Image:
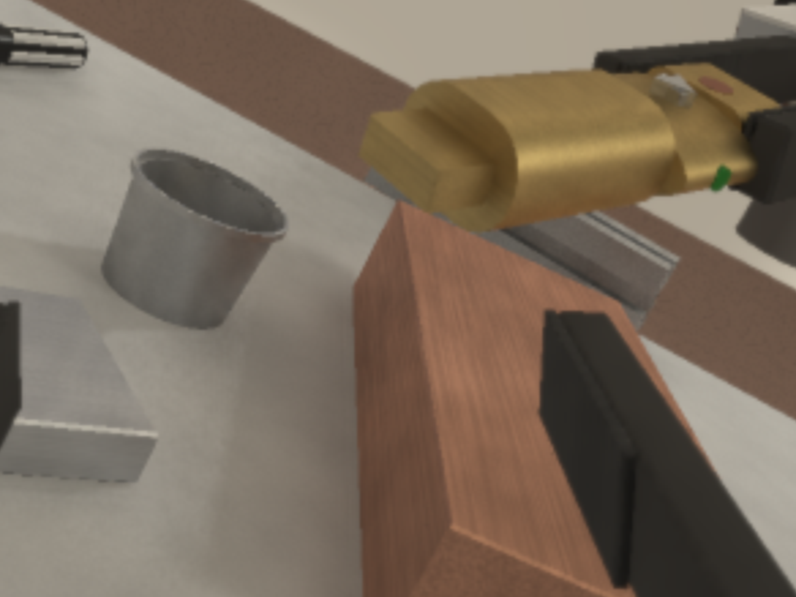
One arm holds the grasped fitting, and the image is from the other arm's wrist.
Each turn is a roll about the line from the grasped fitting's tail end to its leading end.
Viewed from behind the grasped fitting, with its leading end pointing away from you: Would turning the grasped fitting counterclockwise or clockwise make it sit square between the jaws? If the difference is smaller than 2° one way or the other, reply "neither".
Clockwise

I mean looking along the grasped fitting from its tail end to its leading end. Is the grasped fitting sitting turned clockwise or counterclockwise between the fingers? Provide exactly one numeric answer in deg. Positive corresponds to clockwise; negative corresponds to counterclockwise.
-8

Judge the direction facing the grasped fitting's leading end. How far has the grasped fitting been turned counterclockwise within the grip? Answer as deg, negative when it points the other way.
-8
